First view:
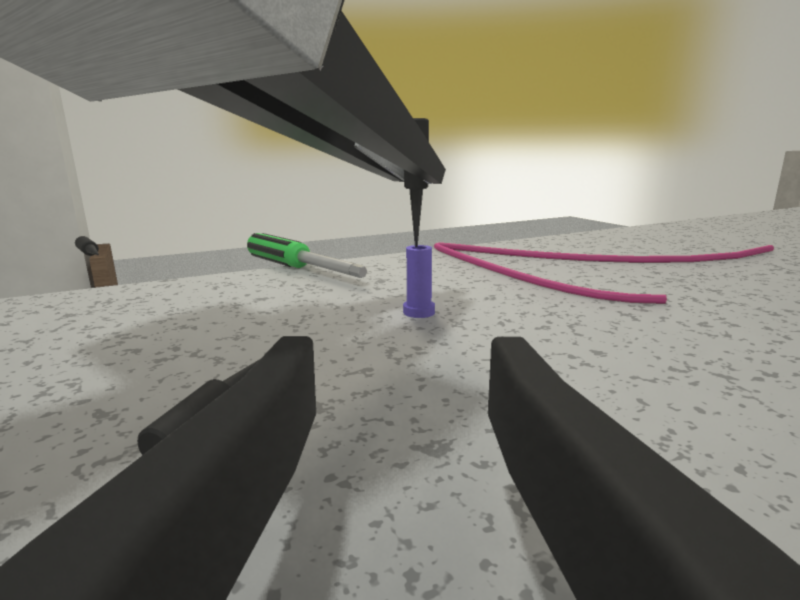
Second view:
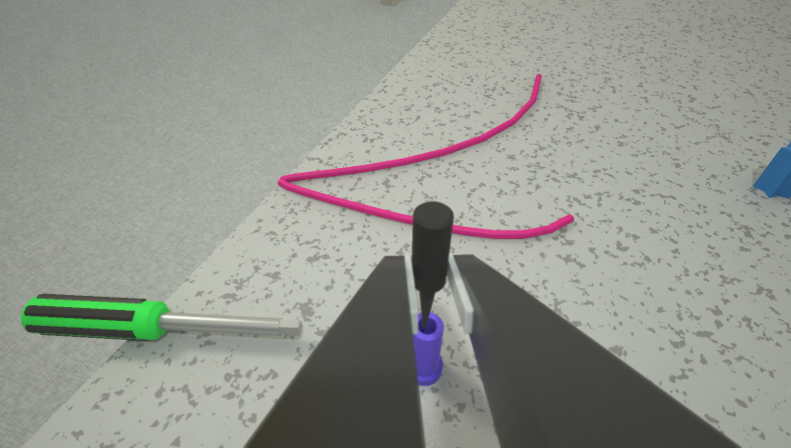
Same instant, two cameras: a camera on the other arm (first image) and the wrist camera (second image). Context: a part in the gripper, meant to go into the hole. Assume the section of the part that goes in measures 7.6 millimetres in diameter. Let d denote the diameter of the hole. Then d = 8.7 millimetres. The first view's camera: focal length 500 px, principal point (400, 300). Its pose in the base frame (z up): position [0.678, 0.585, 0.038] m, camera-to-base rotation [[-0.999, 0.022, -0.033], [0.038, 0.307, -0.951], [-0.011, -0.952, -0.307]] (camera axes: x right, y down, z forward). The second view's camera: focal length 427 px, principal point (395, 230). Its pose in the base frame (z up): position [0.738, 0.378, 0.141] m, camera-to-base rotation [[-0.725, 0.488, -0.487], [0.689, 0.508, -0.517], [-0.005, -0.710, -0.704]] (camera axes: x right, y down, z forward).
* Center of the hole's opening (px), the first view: (419, 247)
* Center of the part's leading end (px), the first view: (416, 247)
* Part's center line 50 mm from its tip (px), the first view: (416, 153)
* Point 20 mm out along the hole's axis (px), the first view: (419, 211)
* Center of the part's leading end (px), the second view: (424, 327)
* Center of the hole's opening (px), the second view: (427, 325)
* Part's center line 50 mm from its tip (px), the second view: (430, 249)
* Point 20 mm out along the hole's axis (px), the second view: (429, 298)
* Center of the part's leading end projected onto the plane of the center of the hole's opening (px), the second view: (424, 327)
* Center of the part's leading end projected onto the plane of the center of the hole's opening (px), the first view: (416, 247)
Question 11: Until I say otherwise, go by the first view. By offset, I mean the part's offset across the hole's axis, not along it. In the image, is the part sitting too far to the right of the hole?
No
